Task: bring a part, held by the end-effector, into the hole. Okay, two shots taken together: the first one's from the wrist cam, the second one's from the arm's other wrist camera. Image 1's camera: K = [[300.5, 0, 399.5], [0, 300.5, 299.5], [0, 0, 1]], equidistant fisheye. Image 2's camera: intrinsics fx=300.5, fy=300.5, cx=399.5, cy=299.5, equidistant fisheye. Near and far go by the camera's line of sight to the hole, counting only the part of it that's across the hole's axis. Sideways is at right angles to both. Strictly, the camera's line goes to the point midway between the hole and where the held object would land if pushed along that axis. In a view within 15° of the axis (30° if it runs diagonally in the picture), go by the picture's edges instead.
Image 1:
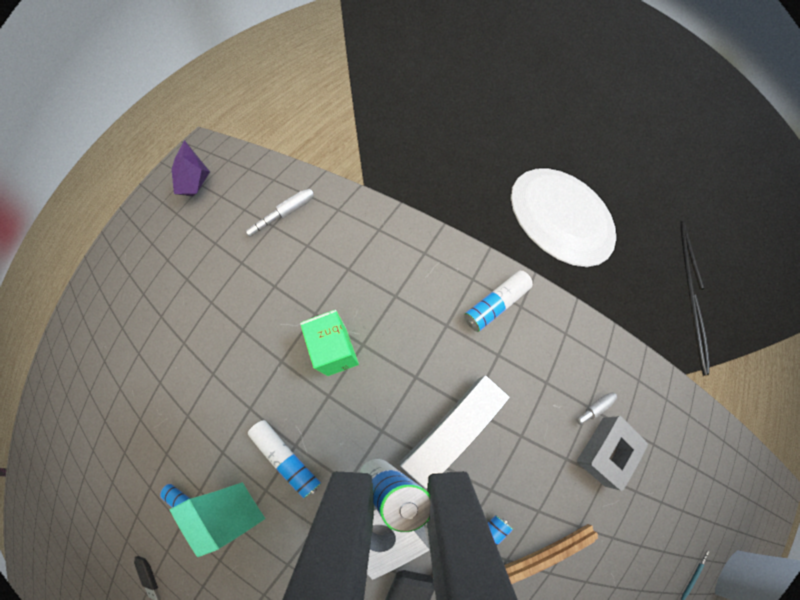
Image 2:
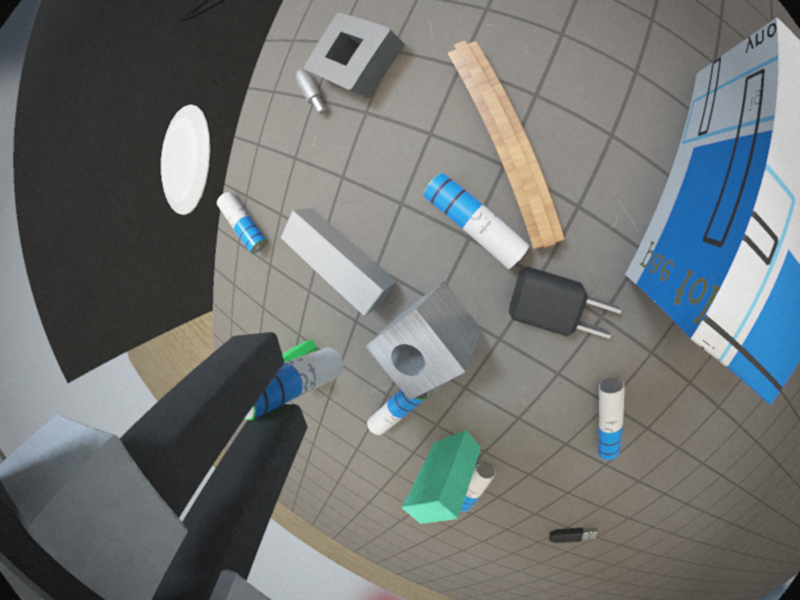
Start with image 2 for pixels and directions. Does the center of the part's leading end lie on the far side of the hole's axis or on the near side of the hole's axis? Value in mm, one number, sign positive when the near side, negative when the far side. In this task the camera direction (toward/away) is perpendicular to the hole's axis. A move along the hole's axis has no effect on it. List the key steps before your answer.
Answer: Image 2: leading end at (330, 362), hole at (407, 360)
Image 1: leading end at (376, 474), hole at (379, 538)
Let g be the gap along the axis, d the offset away from image 2's camera, and s the offset to the right in image 2
s ≈ -22.7 mm
In image 2 it looks 22.2 mm out along the axis: 0.62 g + 0.78 d + 0.12 s = 22.2
In image 1 it looks -27.3 mm out along the axis: 0.41 g - 0.57 d + 0.71 s = -27.3
Solving: g = 8.1 mm, d = 25.5 mm
Answer: -25.5

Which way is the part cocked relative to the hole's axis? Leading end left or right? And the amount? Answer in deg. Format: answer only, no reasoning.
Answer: right, 10°

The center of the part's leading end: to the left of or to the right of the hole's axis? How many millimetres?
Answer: left, 22.7 mm

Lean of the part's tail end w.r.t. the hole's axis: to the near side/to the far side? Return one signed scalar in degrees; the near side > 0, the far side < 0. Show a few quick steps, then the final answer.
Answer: Leading end at (330, 362)
30 mm back along its center line: (283, 383)
If it were straight, that would be at (287, 399)
The difference has a component of 6.5 px to the near side
At about 1.37 px/mm, that's 6.5 / 1.37 = 4.7 mm
Its tail end leans asin(4.7 / 30) = 9° that way, so its leading end points to the far side
Answer: +9

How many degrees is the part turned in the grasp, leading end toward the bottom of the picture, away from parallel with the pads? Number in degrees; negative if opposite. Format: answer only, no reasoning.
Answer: +14

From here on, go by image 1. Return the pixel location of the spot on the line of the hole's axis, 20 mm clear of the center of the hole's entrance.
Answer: (375, 556)

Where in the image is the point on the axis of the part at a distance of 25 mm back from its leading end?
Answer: (388, 488)

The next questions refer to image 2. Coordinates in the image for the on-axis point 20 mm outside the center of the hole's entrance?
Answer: (387, 386)

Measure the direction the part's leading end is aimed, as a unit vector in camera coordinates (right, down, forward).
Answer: [0.42, -0.09, 0.90]

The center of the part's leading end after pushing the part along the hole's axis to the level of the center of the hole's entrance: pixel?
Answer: (341, 354)

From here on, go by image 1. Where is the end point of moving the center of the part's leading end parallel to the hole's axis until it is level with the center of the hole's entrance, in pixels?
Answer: (378, 471)
